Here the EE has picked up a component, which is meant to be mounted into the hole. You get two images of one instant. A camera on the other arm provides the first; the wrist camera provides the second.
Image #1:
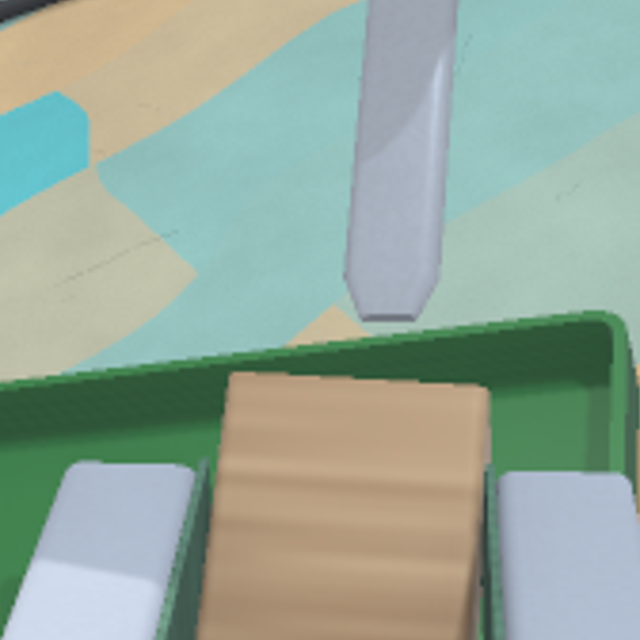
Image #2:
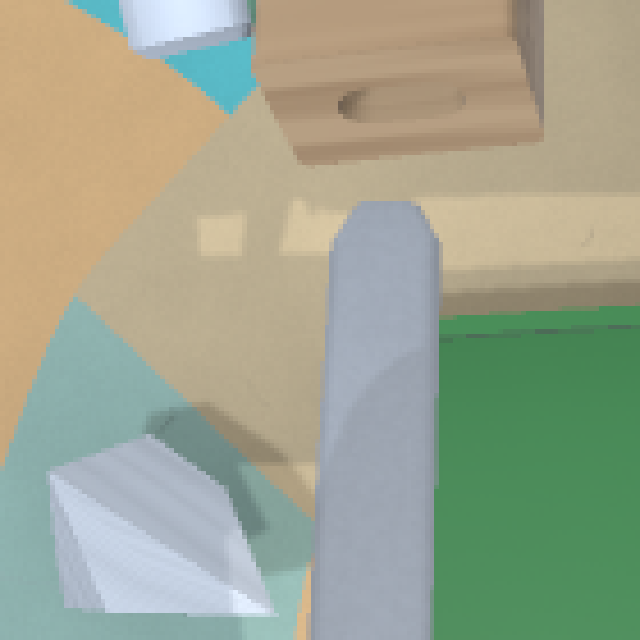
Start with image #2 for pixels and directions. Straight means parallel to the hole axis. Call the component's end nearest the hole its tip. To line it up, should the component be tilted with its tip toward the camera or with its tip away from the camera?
Tilt it 6° with its tip toward the camera.
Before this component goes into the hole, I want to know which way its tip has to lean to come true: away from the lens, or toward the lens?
Toward the lens
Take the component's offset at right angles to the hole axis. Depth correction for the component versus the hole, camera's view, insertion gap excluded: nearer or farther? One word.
nearer
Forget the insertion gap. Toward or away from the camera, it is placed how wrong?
Too far away from the camera
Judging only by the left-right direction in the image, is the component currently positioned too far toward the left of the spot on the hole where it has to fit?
Yes
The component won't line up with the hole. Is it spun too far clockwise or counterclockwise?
It's spun 12° too far clockwise.
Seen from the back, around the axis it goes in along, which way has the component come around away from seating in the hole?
Clockwise
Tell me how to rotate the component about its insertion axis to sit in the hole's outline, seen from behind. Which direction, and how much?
Counterclockwise, 12 degrees
